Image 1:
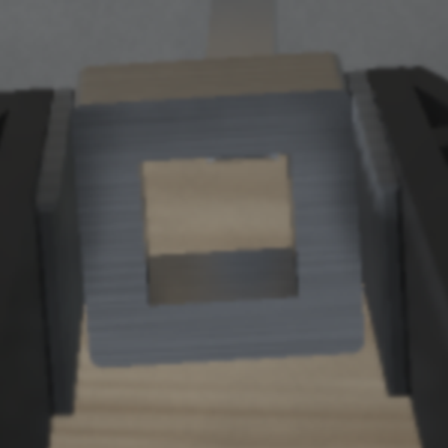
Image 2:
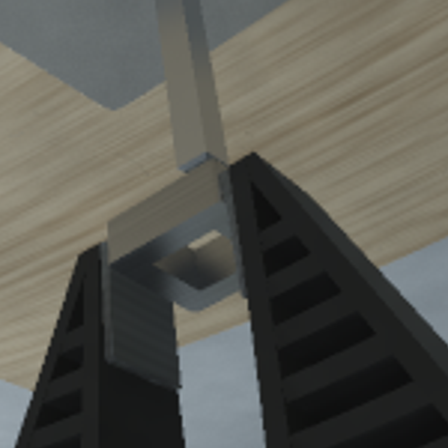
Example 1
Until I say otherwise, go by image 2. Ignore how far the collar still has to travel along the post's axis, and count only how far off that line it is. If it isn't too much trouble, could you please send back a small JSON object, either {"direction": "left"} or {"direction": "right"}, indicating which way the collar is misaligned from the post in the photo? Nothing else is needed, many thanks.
{"direction": "left"}
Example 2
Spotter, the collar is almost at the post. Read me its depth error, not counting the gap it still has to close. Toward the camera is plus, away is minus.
-1.0 mm
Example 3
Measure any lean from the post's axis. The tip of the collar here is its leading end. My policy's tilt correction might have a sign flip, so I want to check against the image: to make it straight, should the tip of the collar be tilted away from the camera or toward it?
The tip should be tilted toward the camera.
